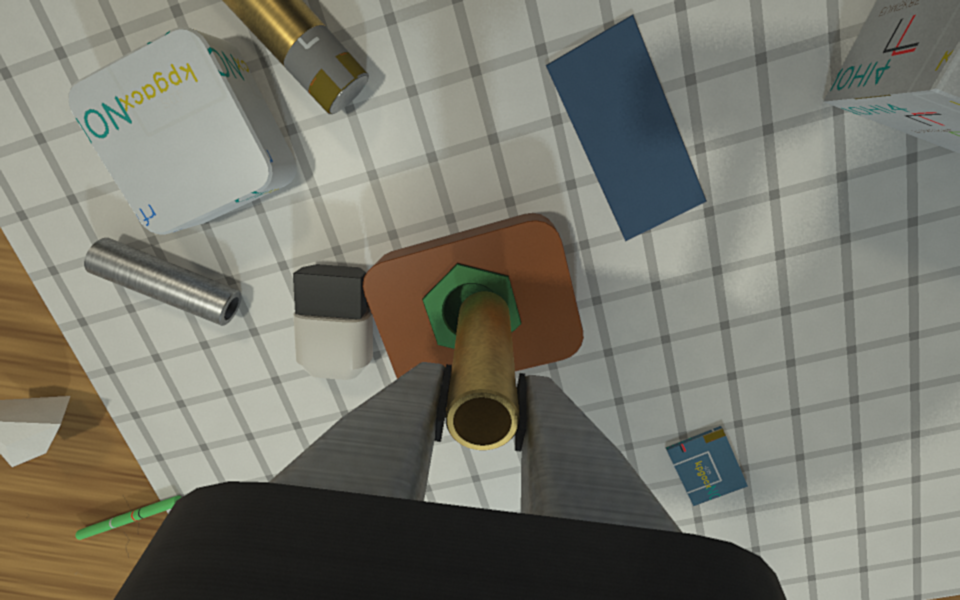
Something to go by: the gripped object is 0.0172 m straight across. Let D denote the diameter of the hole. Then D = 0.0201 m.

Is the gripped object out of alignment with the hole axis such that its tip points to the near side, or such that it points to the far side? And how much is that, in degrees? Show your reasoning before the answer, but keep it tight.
Tip at (484, 314)
50 mm back along its center line: (482, 398)
If it were straight, that would be at (478, 385)
The difference has a component of 13.2 px to the far side
At about 3.59 px/mm, that's 13.2 / 3.59 = 3.7 mm
Its rear end leans asin(3.7 / 50) = 4° that way, so its tip points to the near side
=> near side, 4°
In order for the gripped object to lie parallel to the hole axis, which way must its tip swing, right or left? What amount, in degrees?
right, 2°
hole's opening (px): (471, 311)
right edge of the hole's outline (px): (500, 315)
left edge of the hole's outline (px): (443, 308)
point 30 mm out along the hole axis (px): (466, 347)
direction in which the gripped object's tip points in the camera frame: [0.02, -0.39, 0.92]
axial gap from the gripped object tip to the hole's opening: 2.0 mm
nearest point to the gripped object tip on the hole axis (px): (471, 313)
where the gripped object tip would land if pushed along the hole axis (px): (484, 312)
